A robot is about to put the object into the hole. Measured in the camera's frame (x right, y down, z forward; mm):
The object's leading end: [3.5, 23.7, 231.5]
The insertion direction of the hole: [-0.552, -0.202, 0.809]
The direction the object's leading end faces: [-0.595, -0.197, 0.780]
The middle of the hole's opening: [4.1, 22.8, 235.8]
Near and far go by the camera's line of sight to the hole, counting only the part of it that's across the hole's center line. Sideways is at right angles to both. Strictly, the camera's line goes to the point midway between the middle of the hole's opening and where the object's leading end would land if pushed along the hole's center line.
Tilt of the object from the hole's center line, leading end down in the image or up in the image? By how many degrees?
1° down

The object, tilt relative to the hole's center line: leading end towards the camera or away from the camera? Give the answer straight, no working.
Towards

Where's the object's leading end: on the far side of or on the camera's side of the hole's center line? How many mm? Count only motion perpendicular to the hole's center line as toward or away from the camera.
3 mm to the camera's side

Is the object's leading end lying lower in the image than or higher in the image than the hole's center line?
Lower
